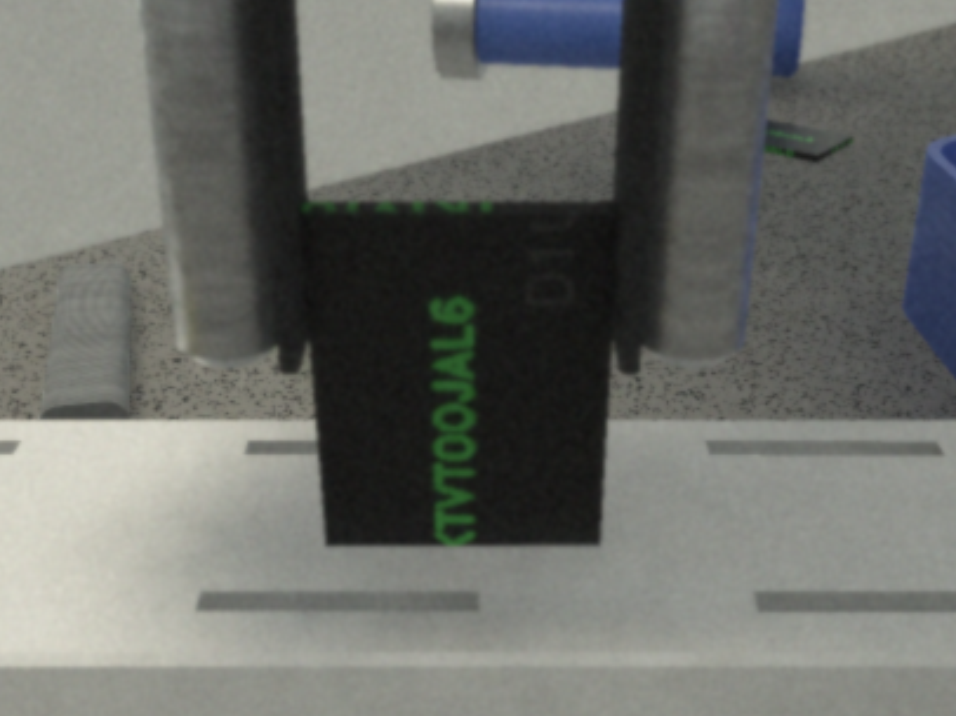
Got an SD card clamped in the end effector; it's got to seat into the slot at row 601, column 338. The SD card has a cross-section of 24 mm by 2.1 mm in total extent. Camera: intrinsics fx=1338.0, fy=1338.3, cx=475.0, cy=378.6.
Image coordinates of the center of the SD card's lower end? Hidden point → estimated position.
[463, 540]
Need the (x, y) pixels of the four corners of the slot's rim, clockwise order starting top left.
[201, 590], [479, 591], [479, 611], [194, 611]
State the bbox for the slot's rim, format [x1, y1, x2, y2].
[194, 590, 479, 611]
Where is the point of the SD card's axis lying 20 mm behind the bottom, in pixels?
[460, 343]
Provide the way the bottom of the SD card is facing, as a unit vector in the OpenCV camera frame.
[0.00, 0.85, 0.53]
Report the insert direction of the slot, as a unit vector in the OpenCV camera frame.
[0.00, 0.89, 0.45]
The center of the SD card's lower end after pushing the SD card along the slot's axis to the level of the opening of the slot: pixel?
[463, 591]
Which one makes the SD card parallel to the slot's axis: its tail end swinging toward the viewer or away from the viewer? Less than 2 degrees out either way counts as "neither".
Away
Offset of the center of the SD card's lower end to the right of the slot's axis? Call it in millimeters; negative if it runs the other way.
11.1
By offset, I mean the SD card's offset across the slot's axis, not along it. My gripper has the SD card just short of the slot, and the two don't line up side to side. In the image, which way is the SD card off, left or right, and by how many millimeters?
Right, 11.1 mm
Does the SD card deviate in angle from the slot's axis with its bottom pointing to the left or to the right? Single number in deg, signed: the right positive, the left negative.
1
